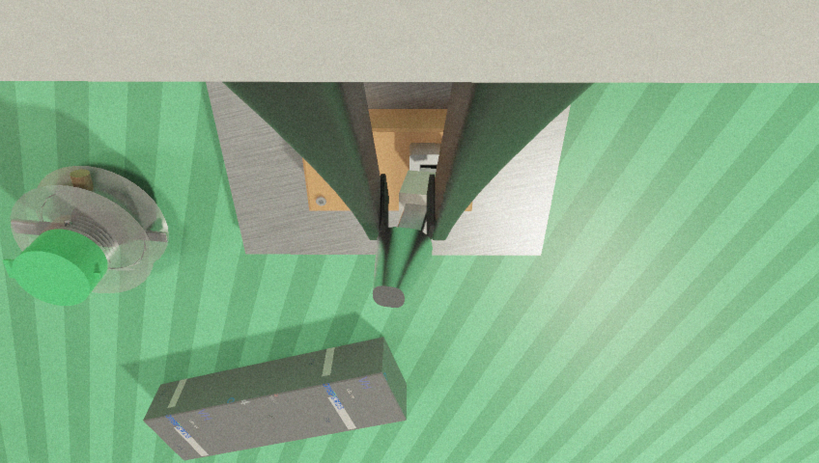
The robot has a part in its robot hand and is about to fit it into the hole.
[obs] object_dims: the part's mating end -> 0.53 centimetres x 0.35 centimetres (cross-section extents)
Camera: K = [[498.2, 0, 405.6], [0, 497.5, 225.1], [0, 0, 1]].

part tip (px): [428, 172]
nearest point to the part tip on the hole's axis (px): [429, 176]
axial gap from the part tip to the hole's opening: 0.004 m
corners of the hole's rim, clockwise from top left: [420, 164], [437, 165], [436, 175], [420, 175]

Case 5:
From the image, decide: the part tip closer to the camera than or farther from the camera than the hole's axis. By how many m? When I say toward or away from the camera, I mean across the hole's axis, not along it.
closer, 0.001 m

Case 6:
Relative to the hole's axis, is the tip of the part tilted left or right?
right

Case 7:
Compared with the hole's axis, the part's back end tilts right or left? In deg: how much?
left, 10°

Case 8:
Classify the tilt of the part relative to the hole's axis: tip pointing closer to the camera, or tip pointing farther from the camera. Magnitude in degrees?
farther, 2°

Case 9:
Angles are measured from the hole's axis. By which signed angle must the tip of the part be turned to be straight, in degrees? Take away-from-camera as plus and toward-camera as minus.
-2°
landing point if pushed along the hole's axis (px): [428, 166]
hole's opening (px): [428, 170]
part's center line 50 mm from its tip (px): [400, 259]
